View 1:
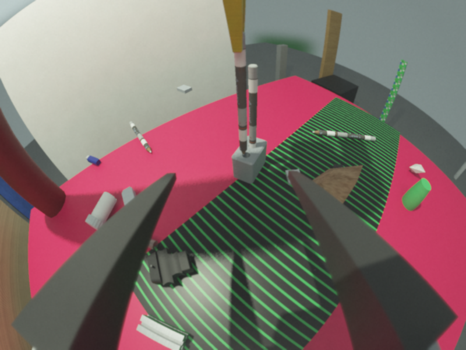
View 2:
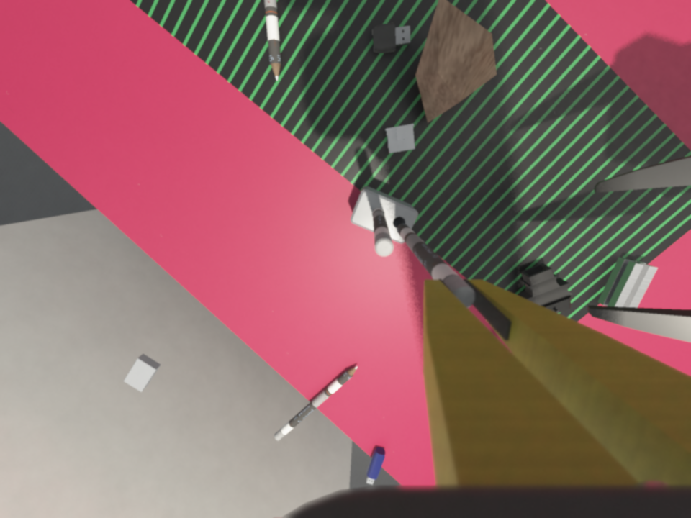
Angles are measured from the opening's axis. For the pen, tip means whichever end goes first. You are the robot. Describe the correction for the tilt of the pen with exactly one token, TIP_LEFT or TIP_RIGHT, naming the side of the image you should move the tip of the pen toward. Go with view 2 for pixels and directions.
TIP_RIGHT
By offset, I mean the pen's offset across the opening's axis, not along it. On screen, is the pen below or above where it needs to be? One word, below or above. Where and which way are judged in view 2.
below
